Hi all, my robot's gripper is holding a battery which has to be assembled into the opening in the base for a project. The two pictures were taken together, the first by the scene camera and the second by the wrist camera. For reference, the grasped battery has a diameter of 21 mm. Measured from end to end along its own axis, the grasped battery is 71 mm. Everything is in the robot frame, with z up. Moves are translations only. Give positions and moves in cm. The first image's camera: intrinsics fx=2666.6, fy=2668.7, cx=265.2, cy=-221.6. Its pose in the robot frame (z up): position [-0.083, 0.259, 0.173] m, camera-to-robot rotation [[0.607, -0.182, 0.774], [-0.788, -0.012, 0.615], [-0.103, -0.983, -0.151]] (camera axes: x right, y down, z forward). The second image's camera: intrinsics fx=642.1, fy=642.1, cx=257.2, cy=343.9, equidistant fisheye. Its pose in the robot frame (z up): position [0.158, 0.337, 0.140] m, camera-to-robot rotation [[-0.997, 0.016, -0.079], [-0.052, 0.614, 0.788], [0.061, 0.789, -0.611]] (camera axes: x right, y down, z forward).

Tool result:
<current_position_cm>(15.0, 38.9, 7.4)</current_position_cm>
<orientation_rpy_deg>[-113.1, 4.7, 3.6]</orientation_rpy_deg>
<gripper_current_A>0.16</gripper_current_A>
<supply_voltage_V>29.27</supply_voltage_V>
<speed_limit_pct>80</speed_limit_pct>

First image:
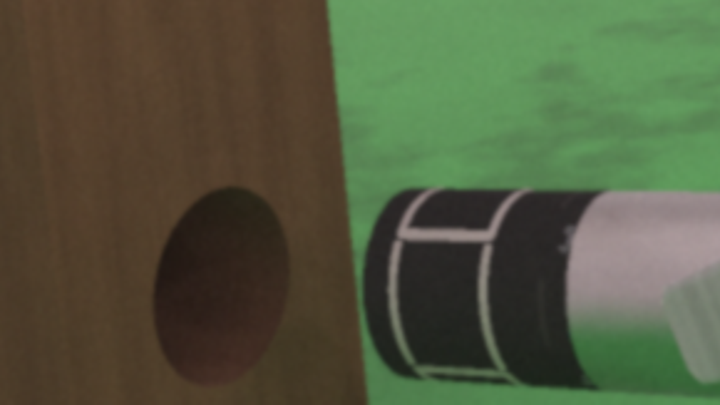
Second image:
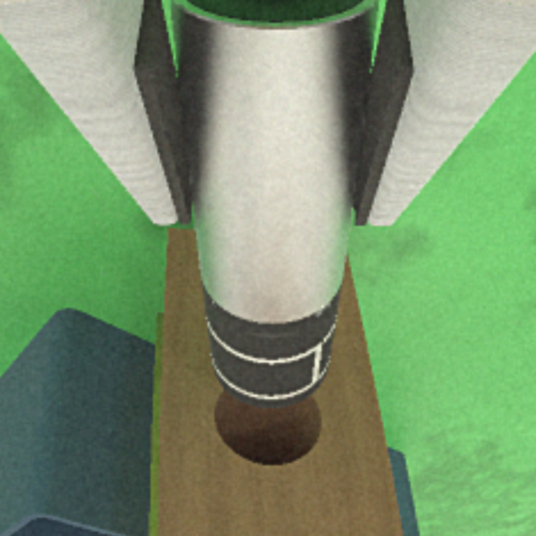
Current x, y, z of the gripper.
(15.0, 38.9, 7.4)

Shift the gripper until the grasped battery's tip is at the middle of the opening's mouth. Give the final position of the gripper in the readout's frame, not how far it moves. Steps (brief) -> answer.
Now at (15.0, 38.9, 7.4)
Move by (-0.2, 2.6, -0.3)
x: 15.0 - 0.2 = 14.8
y: 38.9 + 2.6 = 41.5
z: 7.4 - 0.3 = 7.1
Answer: (14.8, 41.5, 7.1)

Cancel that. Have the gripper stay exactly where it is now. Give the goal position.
(15.0, 38.9, 7.4)
